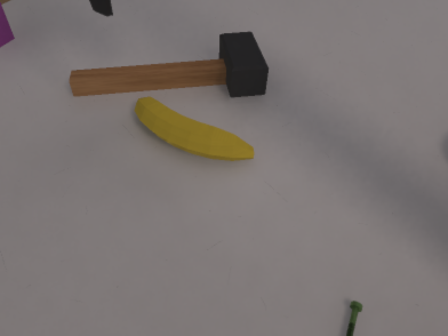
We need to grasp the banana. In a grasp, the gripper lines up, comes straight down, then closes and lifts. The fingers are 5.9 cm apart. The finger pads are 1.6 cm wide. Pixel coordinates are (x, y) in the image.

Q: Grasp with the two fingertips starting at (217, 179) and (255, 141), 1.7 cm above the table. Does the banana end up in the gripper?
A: No
